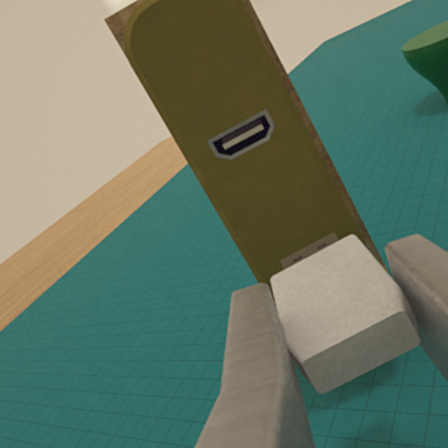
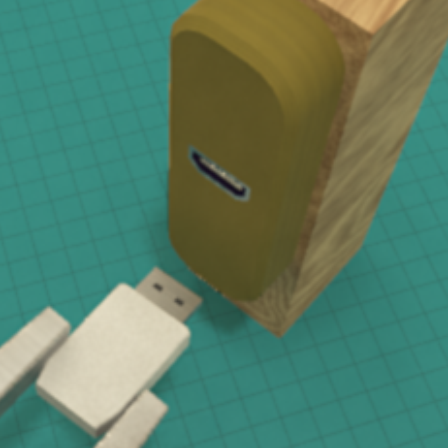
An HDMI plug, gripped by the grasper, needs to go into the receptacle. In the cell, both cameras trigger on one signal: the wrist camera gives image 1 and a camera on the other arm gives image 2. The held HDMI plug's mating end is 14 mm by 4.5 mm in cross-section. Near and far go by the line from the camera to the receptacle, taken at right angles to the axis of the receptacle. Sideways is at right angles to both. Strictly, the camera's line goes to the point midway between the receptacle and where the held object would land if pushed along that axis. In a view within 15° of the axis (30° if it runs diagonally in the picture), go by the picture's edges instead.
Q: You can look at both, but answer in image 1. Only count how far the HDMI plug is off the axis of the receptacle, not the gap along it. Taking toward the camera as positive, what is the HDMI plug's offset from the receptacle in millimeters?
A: -28.1 mm

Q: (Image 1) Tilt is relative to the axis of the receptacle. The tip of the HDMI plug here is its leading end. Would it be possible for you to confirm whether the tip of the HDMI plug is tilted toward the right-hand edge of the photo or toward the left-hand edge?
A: It is tilted toward the left-hand edge.

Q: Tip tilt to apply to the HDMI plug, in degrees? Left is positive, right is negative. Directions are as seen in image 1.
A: -2°

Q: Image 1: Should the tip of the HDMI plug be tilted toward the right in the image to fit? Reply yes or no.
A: yes

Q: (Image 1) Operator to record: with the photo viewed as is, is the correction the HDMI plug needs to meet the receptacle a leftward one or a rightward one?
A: Leftward

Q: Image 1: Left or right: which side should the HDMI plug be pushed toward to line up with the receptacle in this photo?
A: left

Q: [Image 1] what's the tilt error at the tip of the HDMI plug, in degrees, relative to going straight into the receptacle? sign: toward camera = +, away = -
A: -5°
